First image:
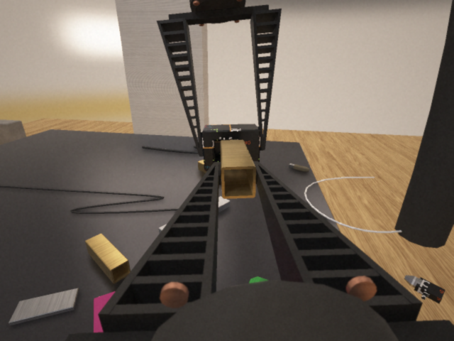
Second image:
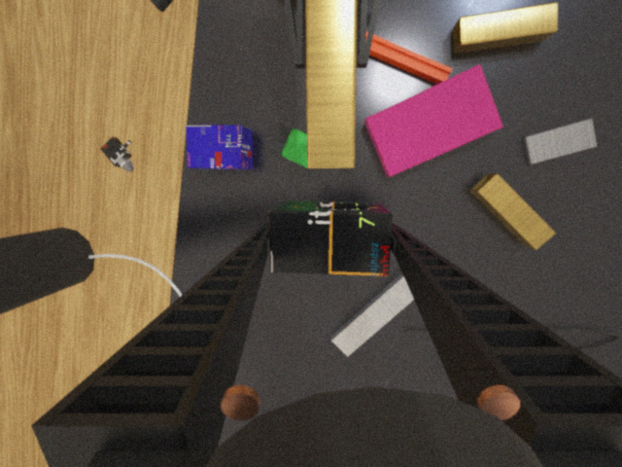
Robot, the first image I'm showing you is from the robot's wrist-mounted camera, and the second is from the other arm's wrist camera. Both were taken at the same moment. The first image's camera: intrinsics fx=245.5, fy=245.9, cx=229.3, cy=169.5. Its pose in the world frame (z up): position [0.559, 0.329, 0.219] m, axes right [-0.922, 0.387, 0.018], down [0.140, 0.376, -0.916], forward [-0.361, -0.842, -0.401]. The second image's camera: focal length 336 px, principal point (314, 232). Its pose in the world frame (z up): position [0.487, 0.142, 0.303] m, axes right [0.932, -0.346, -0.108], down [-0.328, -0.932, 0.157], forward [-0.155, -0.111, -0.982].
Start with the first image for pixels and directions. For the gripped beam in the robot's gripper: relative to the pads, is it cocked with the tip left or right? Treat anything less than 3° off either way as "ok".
ok
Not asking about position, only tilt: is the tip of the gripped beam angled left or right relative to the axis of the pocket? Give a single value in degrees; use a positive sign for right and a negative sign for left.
-1
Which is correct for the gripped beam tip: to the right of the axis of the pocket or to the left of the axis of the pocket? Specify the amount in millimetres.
5.8 mm right
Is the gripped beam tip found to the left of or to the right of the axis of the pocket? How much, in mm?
5.8 mm right
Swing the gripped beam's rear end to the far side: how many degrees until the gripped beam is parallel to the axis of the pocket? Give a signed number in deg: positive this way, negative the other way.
1
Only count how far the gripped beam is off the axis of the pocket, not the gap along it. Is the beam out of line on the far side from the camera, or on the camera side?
On the camera side, 5.8 mm.
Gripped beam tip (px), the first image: (232, 151)
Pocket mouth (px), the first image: (225, 152)
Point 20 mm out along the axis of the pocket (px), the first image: (226, 159)
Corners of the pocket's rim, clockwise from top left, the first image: (213, 141), (237, 140), (237, 162), (214, 163)
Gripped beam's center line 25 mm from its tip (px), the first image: (234, 160)
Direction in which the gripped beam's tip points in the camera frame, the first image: [-0.05, -0.34, 0.94]
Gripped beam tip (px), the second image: (331, 167)
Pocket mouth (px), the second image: (342, 206)
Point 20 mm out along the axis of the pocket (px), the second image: (343, 163)
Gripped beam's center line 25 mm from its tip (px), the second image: (331, 108)
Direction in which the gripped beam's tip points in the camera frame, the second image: [0.01, 0.98, 0.22]
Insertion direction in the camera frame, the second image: [-0.01, 0.98, 0.20]
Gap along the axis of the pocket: 18.0 mm
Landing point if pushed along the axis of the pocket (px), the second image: (330, 207)
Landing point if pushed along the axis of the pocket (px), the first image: (231, 145)
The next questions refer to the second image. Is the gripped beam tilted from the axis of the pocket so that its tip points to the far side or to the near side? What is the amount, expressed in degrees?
2° to the far side
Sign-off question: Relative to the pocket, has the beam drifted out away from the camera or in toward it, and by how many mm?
In toward the camera, 6.1 mm
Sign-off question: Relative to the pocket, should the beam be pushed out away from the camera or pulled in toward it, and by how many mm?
Out away from the camera, 6.1 mm
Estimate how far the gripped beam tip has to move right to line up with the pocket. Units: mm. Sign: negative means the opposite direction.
5.5
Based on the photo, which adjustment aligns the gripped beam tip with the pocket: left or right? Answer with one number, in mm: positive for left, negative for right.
-5.5
